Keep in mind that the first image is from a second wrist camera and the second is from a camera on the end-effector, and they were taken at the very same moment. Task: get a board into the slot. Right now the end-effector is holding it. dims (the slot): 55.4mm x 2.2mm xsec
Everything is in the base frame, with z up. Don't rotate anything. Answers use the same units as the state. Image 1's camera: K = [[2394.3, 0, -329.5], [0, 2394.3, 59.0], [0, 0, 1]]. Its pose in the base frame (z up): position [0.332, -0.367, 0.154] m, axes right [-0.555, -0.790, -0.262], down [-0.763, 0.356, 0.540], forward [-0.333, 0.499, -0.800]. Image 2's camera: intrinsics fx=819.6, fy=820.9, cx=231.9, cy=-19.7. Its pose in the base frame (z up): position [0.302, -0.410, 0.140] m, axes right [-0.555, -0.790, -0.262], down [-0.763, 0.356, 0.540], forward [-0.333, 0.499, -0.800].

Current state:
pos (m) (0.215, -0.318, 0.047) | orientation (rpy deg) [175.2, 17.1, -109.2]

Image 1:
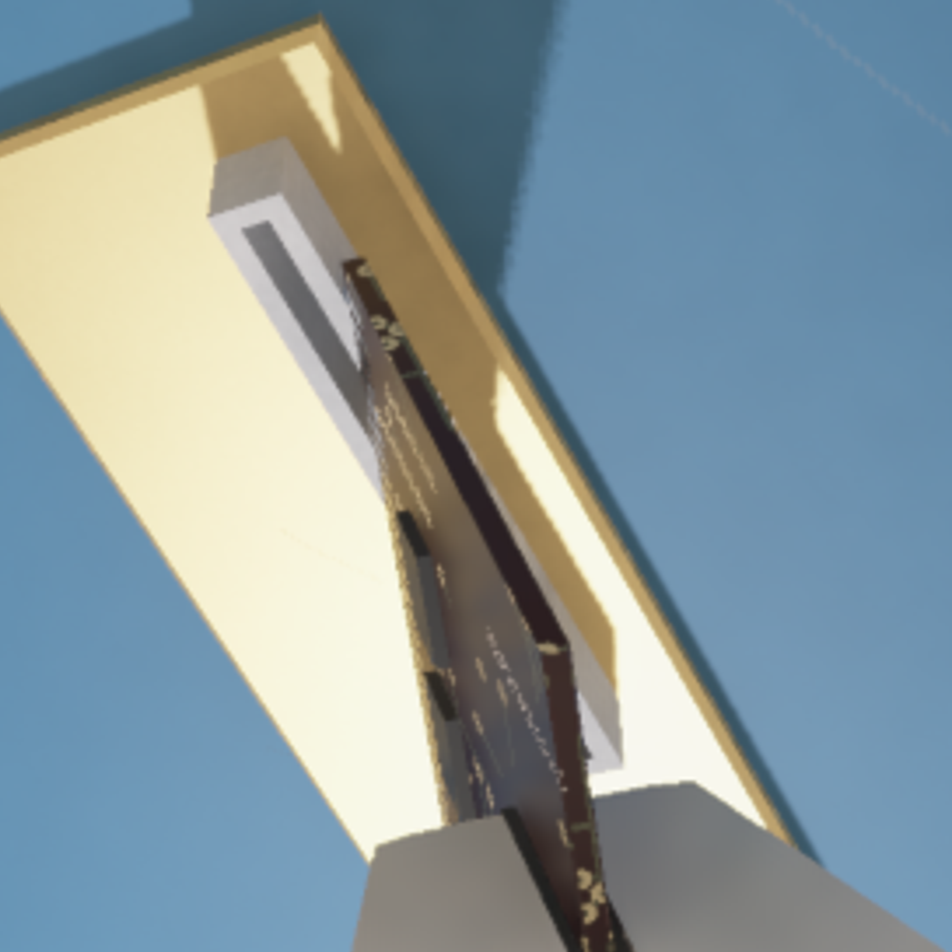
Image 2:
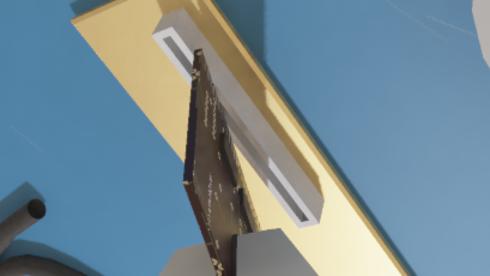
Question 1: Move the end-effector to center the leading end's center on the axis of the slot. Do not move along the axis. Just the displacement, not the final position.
(0.003, -0.003, 0.000)
